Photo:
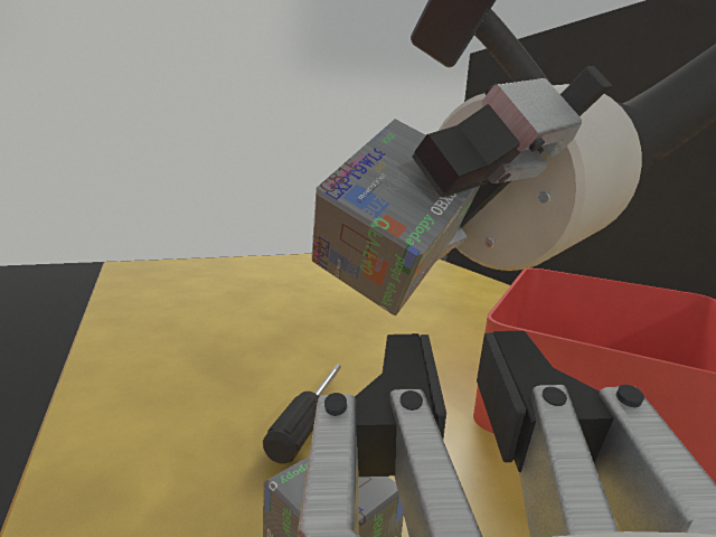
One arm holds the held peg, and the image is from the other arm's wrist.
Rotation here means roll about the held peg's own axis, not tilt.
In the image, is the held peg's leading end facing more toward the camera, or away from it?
Toward
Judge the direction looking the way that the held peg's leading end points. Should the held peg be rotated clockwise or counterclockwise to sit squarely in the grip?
Counterclockwise
